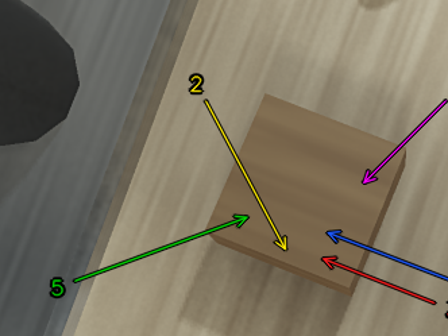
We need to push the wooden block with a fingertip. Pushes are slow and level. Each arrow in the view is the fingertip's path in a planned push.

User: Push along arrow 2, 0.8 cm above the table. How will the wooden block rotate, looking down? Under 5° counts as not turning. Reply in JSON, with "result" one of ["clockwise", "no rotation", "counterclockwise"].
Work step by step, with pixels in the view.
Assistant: The push goes from (205, 101) to (285, 249).
In the view, it goes mostly down.
The center of mass is at (309, 196).
The push's line passes left of the center of mass.
Pushing down, left of the center of mass, turns it counterclockwise.
Answer: {"result": "counterclockwise"}
